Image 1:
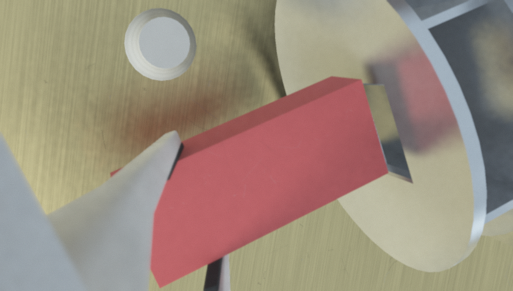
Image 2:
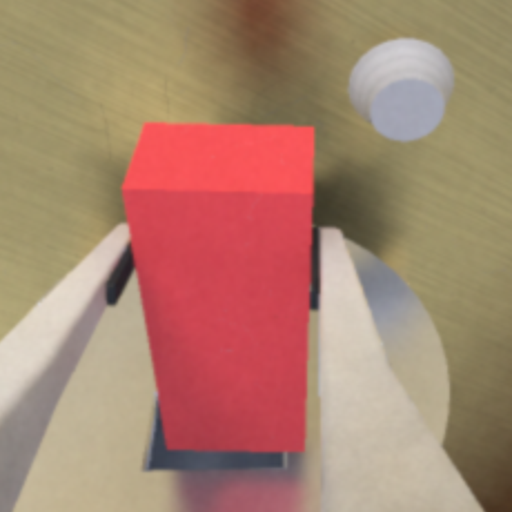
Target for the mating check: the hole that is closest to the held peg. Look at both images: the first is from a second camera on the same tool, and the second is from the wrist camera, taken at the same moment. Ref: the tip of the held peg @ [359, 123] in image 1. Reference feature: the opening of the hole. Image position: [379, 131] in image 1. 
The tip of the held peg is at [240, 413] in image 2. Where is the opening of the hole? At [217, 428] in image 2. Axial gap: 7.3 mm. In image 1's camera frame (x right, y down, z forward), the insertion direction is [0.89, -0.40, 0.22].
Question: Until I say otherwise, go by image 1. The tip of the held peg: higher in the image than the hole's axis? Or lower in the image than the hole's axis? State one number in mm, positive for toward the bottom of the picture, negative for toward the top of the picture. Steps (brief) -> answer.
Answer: Leading end at [359, 123], hole at [379, 131]
Gap along the axis ≈ 7.3 mm
Pushed straight in, it lands at [375, 115]
Its miss has a component of 16.1 px toward the top of the picture
Scale that way ≈ 2.63 px/mm
Offset = 16.1 / 2.63 = 6.1 mm
=> -6.1
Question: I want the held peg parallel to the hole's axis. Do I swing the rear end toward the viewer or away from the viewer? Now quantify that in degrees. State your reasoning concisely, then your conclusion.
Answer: If it were straight, the held peg would be seen about 65° from end-on
It's seen about 65° from end-on
Its rear end leans 65 - 65 = 0°
=> 0°
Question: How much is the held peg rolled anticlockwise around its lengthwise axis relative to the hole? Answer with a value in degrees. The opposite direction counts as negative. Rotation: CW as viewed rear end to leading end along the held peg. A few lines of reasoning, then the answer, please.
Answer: Across its leading end, its midline runs from [345, 77] to [372, 166]
Matched to the hole, that would run from [344, 77] to [373, 166]
So it's rolled about 2° clockwise
=> -2
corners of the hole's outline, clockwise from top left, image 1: [350, 84], [382, 86], [411, 181], [377, 168]
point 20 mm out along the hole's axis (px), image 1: [335, 152]
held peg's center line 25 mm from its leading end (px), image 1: [301, 150]
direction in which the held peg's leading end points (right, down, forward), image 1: [0.89, -0.40, 0.22]
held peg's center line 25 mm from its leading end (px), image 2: [236, 356]
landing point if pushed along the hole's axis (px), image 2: [241, 428]
